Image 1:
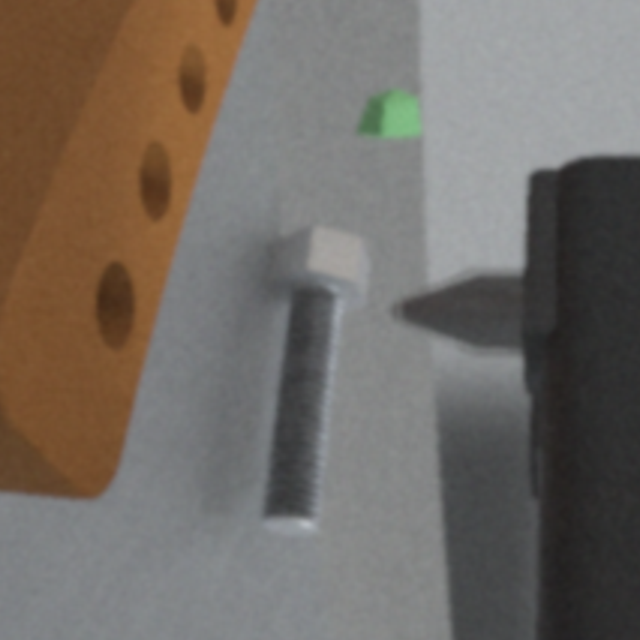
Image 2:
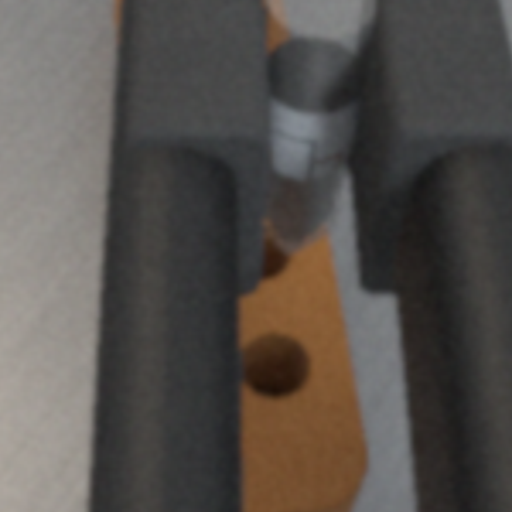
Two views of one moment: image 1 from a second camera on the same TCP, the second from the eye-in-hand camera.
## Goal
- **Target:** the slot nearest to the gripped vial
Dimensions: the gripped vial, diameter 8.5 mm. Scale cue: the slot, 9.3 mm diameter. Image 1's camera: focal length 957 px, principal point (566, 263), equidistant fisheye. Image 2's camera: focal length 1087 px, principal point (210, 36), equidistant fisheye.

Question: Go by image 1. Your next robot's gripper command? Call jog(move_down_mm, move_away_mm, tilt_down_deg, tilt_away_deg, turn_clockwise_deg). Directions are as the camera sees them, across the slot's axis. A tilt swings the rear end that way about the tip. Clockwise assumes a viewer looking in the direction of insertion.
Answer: jog(-0.2, -0.1, 0, 0, 0)
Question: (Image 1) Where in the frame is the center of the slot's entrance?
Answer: (116, 305)
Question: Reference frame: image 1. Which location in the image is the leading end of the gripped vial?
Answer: (394, 310)
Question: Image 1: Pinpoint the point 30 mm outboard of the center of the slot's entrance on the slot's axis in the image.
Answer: (393, 309)
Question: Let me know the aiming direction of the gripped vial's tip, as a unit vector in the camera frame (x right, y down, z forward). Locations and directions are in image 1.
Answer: [-1.00, 0.00, 0.00]
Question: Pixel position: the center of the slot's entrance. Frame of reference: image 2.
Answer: (274, 365)
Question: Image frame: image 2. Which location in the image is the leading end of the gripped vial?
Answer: (291, 245)
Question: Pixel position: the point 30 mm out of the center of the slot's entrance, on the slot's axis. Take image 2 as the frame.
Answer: (289, 245)
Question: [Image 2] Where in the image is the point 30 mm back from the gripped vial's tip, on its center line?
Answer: (314, 55)
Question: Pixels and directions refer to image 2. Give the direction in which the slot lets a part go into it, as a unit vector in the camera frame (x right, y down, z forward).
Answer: [0.00, 0.67, 0.74]
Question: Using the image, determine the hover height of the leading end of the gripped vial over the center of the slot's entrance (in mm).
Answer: 30.1 mm
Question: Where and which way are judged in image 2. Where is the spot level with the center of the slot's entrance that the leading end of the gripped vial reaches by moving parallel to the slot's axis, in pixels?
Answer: (276, 365)
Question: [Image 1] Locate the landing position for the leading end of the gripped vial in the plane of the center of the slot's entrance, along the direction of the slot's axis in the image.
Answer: (116, 307)
